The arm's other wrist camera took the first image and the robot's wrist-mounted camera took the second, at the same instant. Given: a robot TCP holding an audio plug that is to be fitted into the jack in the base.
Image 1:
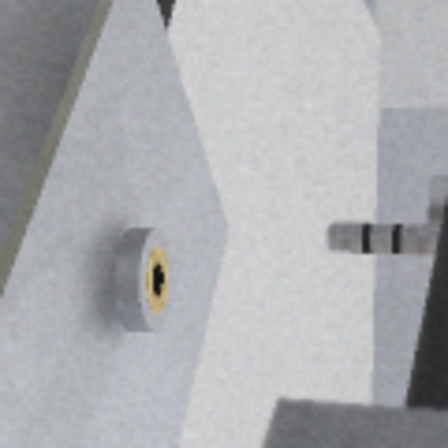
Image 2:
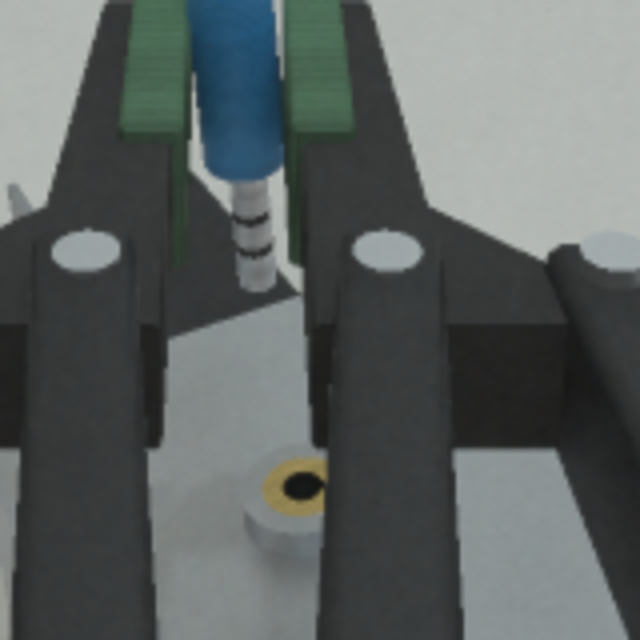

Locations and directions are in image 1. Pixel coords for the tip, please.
(328, 237)

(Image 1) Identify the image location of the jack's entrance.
(157, 279)

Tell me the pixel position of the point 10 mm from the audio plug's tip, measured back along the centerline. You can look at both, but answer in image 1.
(414, 239)

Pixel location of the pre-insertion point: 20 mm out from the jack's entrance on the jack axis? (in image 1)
(334, 276)

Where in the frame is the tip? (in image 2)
(258, 283)

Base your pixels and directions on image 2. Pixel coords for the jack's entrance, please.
(303, 486)

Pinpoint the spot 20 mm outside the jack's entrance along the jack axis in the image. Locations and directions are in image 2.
(279, 306)

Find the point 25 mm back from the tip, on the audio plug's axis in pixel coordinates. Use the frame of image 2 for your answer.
(234, 51)

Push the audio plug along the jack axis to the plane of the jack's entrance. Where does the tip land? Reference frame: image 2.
(280, 446)

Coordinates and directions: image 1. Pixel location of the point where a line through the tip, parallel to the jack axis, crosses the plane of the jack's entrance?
(169, 239)

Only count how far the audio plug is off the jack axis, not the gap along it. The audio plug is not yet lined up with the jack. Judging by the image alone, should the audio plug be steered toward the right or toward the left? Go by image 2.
Toward the right

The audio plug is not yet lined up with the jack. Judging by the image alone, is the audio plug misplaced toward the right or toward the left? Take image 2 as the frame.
Toward the left

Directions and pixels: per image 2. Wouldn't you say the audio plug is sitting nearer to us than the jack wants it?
No

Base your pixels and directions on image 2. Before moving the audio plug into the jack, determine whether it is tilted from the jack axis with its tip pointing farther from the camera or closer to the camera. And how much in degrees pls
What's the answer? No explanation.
Farther, 3 deg
